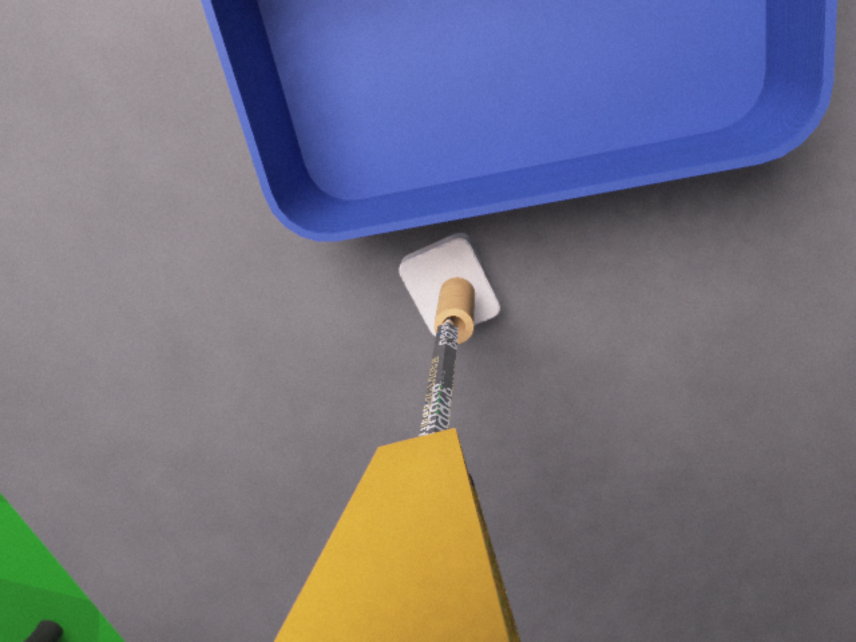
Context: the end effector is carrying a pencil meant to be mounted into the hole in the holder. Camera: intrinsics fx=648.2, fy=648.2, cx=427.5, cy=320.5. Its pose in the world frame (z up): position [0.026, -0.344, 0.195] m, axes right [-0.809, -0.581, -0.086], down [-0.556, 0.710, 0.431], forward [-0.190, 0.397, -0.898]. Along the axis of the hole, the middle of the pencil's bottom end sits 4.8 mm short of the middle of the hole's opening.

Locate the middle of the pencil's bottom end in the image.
(449, 319)
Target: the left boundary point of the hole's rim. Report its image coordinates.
(441, 325)
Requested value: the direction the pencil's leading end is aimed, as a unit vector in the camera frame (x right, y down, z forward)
[0.09, -0.43, 0.90]
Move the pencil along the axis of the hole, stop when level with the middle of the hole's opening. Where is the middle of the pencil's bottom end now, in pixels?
(450, 312)
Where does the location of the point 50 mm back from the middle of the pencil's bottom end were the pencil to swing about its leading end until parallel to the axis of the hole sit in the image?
(437, 409)
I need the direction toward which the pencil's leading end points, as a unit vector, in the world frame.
[0.00, 0.00, -1.00]
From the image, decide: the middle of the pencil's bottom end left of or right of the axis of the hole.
left
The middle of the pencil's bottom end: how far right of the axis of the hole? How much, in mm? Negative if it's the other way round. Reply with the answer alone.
-1.6
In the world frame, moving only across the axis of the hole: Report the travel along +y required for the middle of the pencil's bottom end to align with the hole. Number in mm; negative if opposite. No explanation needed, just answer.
+3.2
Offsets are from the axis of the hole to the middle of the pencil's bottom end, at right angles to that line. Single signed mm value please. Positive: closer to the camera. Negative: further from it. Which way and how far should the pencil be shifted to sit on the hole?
-4.7
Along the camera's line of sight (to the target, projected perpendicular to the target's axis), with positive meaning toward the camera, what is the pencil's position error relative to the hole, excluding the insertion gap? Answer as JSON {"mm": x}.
{"mm": 4.7}
